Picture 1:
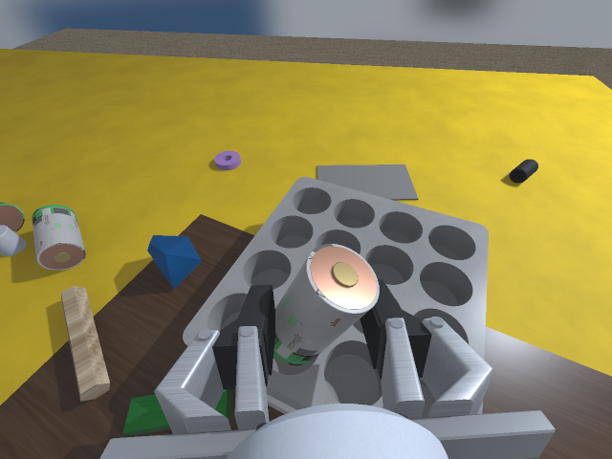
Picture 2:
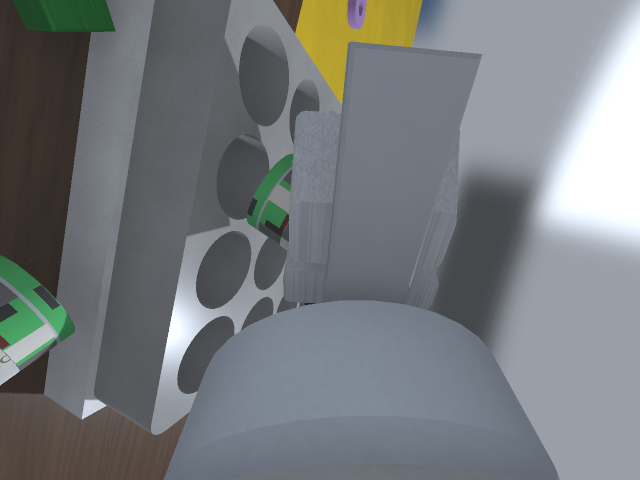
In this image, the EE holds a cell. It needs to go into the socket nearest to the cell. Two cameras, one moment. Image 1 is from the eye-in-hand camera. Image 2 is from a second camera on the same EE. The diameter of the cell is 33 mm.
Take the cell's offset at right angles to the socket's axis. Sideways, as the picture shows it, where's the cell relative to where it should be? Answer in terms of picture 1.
Too far right

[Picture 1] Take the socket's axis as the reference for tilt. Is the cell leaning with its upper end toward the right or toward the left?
Its upper end is leaning toward the right.
